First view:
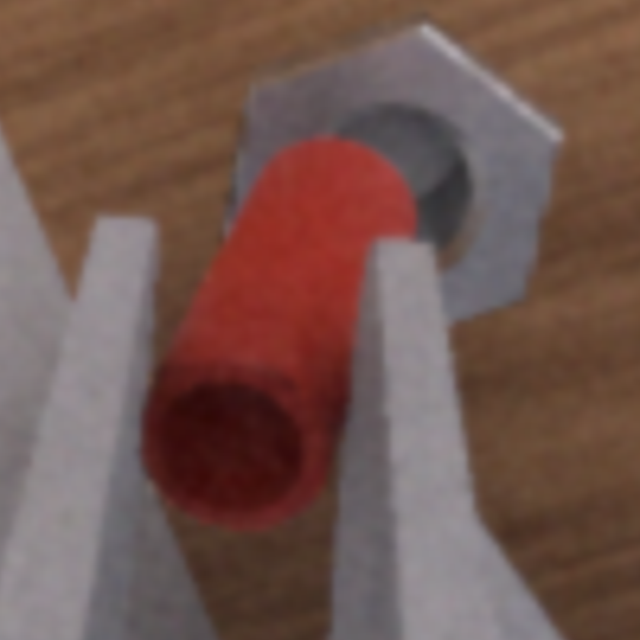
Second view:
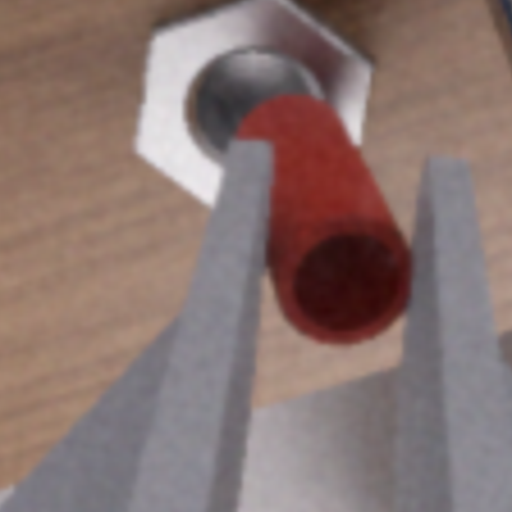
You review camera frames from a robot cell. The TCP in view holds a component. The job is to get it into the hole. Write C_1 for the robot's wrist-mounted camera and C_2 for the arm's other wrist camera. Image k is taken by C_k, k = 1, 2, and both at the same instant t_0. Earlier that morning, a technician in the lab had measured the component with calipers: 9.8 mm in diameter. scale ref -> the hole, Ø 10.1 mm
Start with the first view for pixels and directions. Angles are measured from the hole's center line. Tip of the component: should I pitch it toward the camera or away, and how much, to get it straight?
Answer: Away, 3°
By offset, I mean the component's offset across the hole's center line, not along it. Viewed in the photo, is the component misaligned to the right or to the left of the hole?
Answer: Left
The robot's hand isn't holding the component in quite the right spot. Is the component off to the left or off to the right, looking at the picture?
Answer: It's off to the left.
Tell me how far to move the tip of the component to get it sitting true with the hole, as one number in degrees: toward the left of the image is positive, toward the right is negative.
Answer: 11°
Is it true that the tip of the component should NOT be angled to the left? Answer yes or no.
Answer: no
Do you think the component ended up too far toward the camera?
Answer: Yes
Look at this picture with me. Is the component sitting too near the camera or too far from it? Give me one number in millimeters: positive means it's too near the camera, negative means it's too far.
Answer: +1 mm
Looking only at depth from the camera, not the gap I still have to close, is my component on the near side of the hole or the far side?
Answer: It's on the near side.
